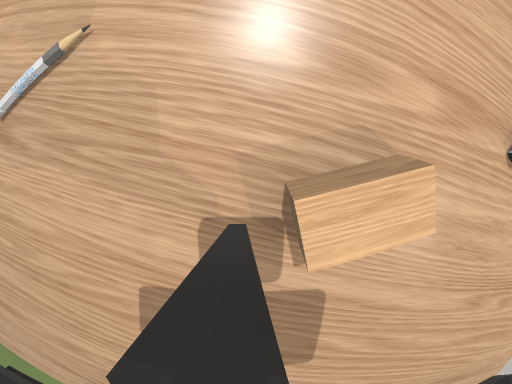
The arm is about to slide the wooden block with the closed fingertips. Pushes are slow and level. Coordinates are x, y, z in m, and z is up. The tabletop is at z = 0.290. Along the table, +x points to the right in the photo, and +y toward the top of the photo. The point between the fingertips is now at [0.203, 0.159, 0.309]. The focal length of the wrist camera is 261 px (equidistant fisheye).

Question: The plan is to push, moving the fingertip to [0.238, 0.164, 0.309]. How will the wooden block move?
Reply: It slides along with almost no turn.

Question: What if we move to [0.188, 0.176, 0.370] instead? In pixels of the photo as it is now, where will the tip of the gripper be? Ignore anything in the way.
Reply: [170, 266]
